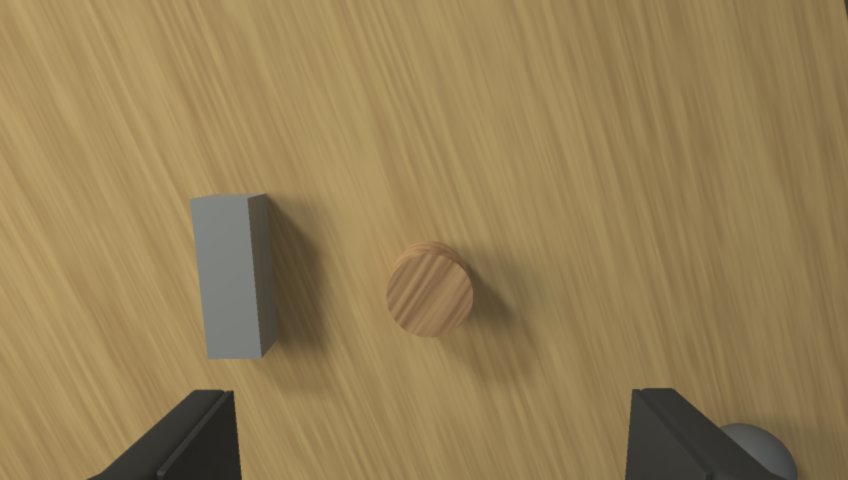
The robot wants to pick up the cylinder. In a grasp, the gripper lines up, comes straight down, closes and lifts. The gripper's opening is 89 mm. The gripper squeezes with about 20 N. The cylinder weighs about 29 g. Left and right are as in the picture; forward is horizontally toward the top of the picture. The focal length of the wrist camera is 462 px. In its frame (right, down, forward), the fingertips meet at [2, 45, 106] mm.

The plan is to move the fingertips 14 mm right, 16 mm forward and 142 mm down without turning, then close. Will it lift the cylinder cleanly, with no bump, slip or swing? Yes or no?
No

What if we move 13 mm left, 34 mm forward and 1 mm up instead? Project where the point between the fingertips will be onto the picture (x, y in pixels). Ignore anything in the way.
[371, 295]

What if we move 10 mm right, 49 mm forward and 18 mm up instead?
[490, 238]
